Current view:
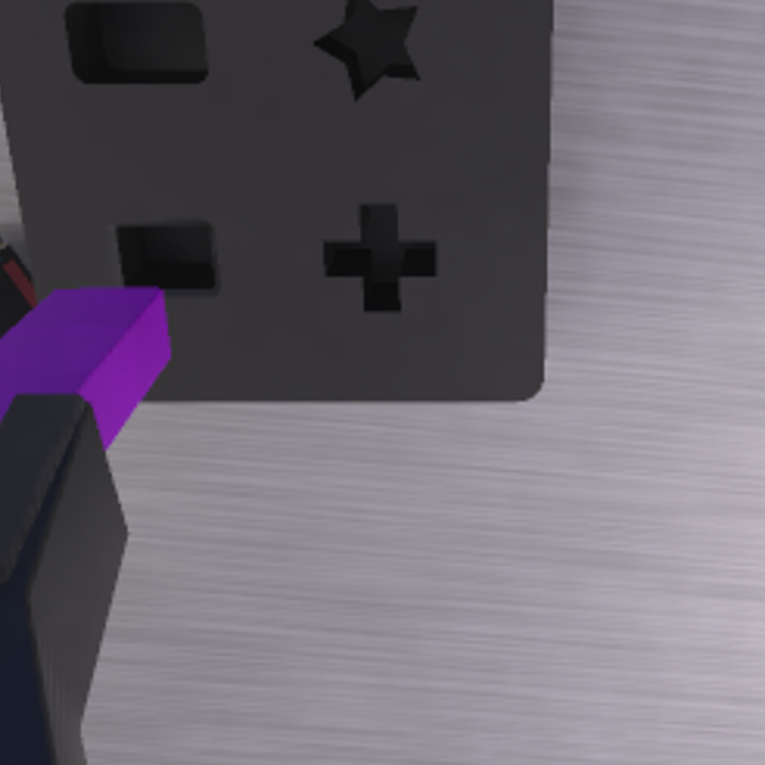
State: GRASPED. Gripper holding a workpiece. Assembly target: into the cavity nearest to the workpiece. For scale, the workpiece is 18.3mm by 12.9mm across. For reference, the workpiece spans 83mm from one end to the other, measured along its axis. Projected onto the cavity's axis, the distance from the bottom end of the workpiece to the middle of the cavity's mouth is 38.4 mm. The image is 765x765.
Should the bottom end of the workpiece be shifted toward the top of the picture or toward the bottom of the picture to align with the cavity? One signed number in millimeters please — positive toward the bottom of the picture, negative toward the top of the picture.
0.1

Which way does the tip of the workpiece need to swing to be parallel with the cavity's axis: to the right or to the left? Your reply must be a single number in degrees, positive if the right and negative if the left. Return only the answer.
0

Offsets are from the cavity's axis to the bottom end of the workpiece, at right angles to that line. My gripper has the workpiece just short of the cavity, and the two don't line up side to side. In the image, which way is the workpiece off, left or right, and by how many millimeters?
Right, 1.4 mm
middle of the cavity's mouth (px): (164, 259)
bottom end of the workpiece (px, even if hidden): (114, 323)
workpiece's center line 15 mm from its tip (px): (86, 355)
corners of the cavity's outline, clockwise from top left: (112, 226), (207, 226), (214, 291), (122, 291)
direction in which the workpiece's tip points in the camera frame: [-0.01, -0.42, 0.91]
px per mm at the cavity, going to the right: 4.9
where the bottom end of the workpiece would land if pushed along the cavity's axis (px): (171, 258)
